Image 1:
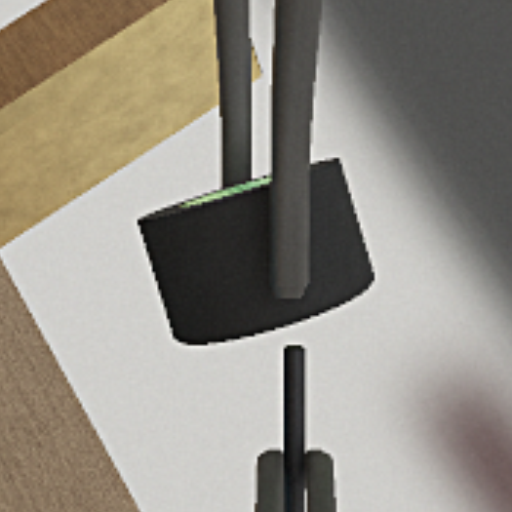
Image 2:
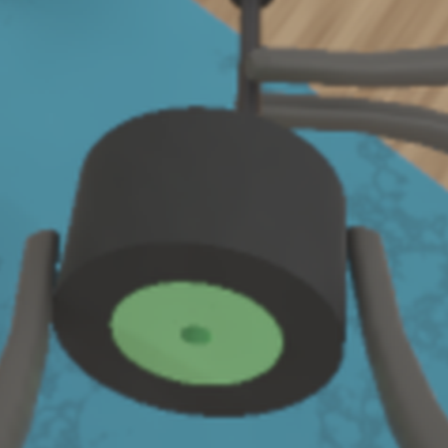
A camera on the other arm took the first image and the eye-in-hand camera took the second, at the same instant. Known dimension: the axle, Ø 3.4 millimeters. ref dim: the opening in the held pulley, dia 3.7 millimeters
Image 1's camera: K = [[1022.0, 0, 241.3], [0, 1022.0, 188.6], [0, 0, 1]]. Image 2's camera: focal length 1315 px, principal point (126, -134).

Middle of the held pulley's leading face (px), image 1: (275, 309)
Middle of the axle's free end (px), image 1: (294, 347)
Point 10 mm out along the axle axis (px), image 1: (293, 283)
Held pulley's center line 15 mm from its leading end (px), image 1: (247, 219)
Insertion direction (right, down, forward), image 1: [0.01, 1.00, 0.05]
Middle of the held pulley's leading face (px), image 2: (211, 193)
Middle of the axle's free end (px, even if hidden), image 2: (247, 157)
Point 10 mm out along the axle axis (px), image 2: (246, 204)
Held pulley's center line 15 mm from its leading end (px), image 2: (200, 297)
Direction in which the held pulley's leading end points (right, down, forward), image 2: [0.14, -0.60, 0.79]
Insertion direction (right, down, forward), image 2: [0.10, -0.35, 0.93]
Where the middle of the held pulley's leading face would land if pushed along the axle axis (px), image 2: (213, 170)
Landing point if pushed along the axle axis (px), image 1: (275, 342)

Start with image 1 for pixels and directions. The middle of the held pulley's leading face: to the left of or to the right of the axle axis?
Left

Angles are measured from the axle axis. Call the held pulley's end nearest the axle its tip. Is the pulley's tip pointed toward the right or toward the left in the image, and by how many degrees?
Toward the right, 16°

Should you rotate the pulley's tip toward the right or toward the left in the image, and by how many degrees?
Toward the left, 16°

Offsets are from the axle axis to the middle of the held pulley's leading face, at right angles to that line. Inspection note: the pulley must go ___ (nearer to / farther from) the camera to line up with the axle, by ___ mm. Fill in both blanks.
Nearer to, 3.9 mm

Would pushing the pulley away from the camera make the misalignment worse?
Yes
